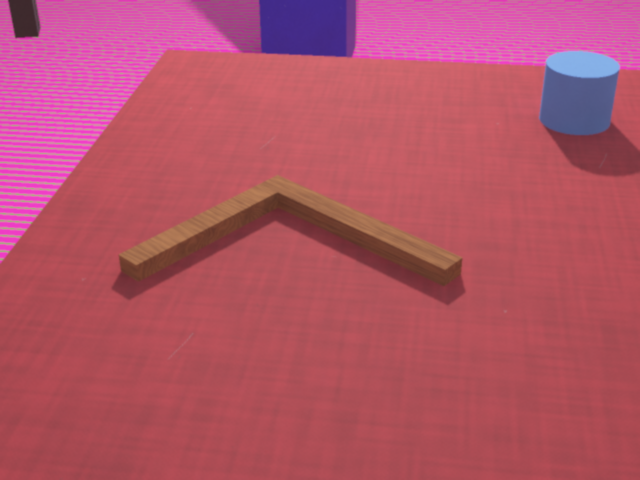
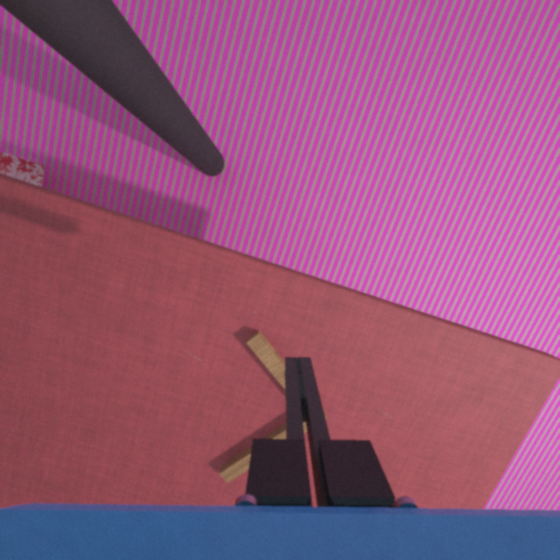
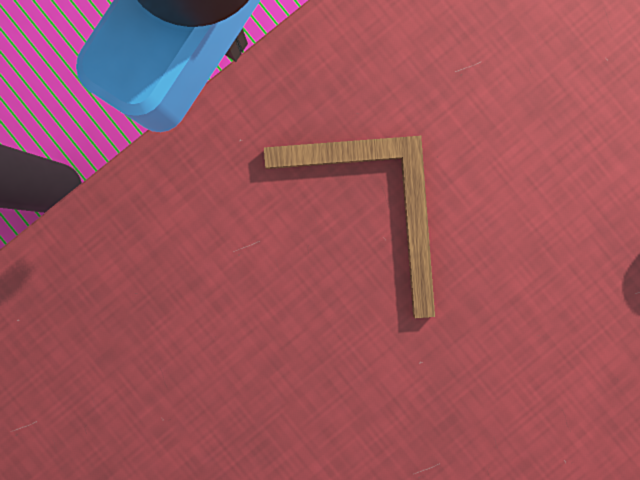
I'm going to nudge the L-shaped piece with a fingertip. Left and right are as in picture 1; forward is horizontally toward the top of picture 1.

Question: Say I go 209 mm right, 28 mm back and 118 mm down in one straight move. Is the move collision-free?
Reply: Yes
